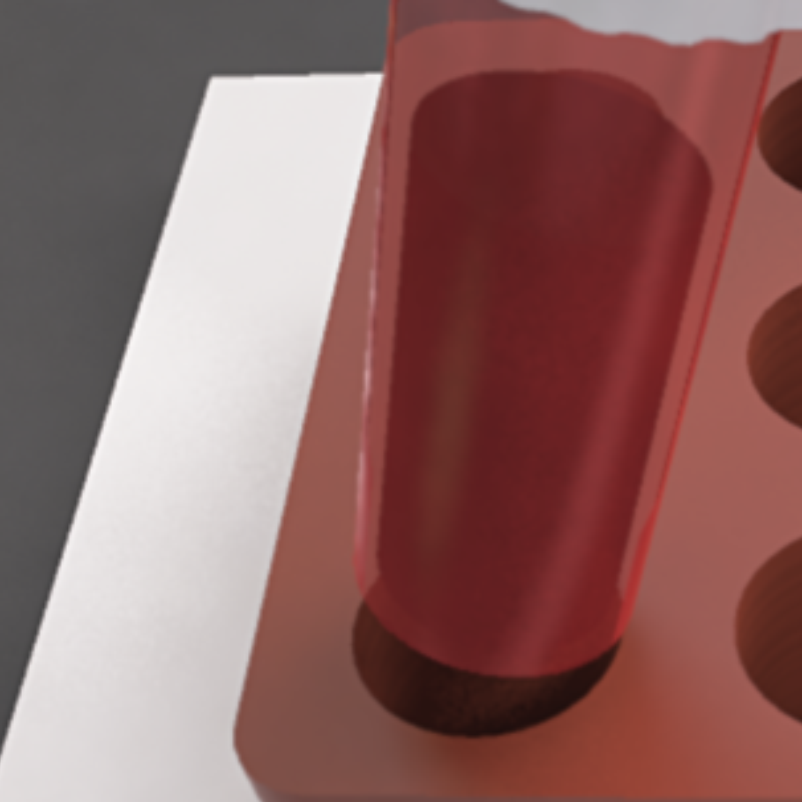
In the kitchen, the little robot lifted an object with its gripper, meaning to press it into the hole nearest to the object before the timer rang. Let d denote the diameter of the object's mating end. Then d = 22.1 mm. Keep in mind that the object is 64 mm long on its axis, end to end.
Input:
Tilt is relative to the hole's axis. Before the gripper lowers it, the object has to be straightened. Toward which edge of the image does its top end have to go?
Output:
Left
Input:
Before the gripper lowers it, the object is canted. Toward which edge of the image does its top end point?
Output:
Right
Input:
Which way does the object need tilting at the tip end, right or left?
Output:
Right
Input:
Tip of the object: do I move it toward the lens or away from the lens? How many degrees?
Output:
Away from the lens, 2°
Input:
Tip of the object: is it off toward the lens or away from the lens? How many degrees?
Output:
Toward the lens, 2°
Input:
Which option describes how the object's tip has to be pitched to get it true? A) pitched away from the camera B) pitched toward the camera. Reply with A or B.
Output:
A
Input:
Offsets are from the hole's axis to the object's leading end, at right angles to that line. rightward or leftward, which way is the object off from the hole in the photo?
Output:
rightward
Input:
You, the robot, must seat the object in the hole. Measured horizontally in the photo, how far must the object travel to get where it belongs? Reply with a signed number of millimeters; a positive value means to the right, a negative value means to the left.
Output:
-1.5 mm
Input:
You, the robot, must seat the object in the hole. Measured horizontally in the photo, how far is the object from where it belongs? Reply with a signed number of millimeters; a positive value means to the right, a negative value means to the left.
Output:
+1.5 mm
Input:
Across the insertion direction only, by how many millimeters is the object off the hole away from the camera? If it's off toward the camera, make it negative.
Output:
-0.9 mm
